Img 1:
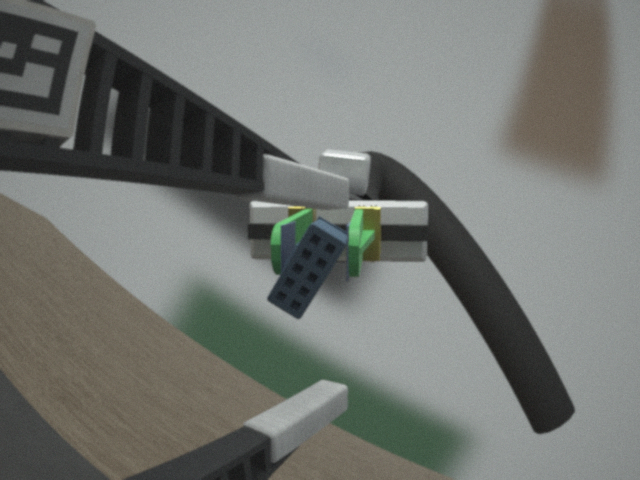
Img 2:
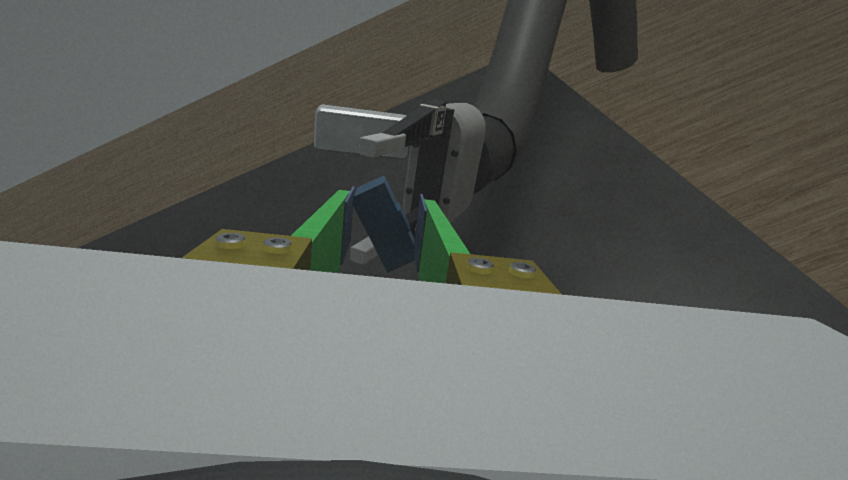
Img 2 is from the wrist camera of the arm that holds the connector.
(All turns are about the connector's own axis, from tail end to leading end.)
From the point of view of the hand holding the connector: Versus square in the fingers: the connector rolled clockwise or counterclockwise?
Counterclockwise
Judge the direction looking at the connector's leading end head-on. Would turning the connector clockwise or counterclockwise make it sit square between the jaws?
Counterclockwise
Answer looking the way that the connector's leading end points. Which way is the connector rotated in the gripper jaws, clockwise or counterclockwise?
Counterclockwise
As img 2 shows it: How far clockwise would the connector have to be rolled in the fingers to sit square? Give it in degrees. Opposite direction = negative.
31
